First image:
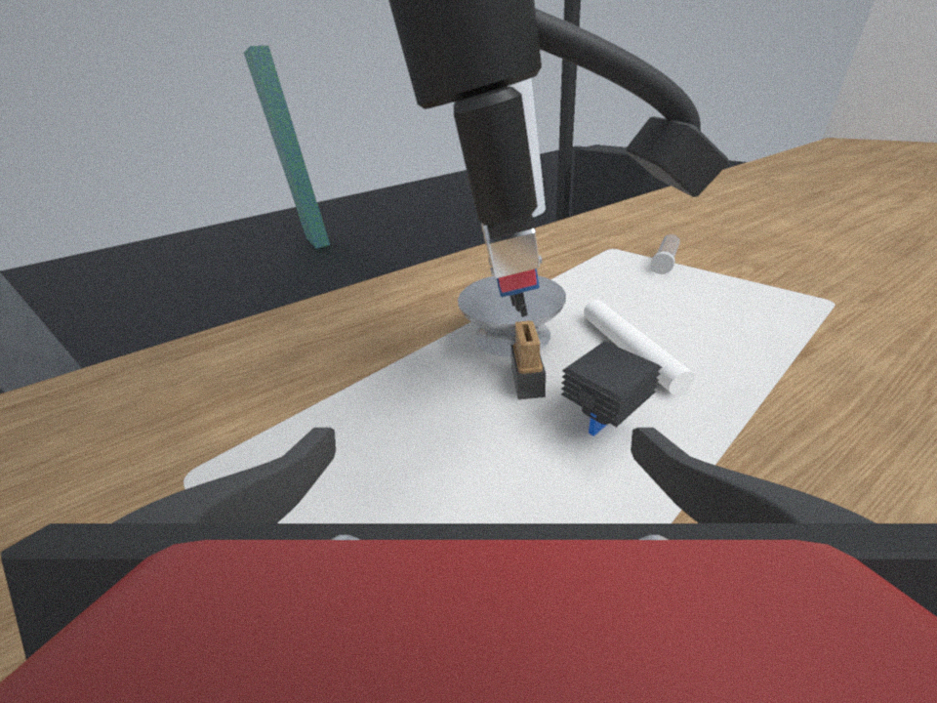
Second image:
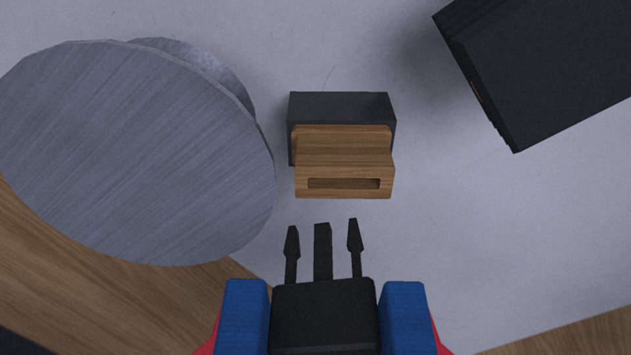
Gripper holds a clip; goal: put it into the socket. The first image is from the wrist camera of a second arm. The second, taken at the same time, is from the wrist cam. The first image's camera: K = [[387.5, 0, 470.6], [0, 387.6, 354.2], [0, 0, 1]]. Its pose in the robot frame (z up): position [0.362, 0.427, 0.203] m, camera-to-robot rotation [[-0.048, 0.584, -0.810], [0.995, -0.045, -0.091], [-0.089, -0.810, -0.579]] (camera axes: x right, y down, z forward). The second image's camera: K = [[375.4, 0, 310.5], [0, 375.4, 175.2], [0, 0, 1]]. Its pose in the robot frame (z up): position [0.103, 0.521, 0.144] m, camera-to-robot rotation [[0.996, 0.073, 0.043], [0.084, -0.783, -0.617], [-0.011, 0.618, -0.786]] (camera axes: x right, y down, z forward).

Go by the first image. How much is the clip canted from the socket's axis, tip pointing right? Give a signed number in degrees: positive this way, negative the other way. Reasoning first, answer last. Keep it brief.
Tip at [519, 310]
10 mm back along its center line: [517, 298]
If it were straight, that would be at [519, 297]
The difference has a component of 2.2 px left
At about 1.41 px/mm, that's 2.2 / 1.41 = 1.6 mm
Its tail end leans asin(1.6 / 10) = 9° that way, so its tip points right
Final answer: 9
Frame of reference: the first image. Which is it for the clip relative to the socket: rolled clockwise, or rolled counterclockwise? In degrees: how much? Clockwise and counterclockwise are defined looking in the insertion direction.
counterclockwise, 13 degrees
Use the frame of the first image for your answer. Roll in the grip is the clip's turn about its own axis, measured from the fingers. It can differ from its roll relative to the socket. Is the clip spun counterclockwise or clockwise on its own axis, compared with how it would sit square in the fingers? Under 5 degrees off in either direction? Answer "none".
counterclockwise
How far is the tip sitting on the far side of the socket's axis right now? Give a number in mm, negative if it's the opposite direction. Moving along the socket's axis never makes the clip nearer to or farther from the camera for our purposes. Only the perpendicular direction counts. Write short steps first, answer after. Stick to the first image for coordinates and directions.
The first image: tip at [519, 310], socket at [527, 332]
The second image: tip at [323, 225], socket at [343, 183]
Let g be the gap along the axis, d the offset away from the first image's camera, and s the offset to the right in the first image
s ≈ -5.3 mm
In the first image it looks 16.3 mm out along the axis: 0.84 g + 0.54 d + 0.01 s = 16.3
In the second image it looks -7.5 mm across the axis (right is positive): -0.97 d + 0.26 s = -7.5
Solving: g = 15.4 mm, d = 6.3 mm
Final answer: 6.3
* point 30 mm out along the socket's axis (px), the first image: [527, 295]
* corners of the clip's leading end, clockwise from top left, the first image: [511, 305], [517, 303], [528, 315], [522, 317]
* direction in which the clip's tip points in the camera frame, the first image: [0.24, 0.79, 0.56]
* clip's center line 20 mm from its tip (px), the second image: [323, 286]
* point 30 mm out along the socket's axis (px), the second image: [350, 254]
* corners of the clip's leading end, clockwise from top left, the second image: [287, 225], [356, 217], [358, 225], [291, 233]
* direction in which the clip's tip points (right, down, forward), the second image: [0.02, -0.73, 0.68]
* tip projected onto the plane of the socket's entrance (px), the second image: [322, 193]
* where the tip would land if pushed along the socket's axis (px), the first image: [520, 328]
